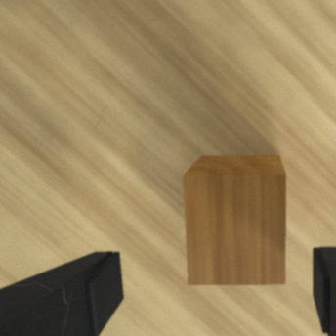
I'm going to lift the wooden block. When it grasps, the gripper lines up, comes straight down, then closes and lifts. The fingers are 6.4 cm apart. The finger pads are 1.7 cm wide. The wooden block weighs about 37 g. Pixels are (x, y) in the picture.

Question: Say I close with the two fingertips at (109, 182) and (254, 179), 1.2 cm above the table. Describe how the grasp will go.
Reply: A finger hits the wooden block on the way in.
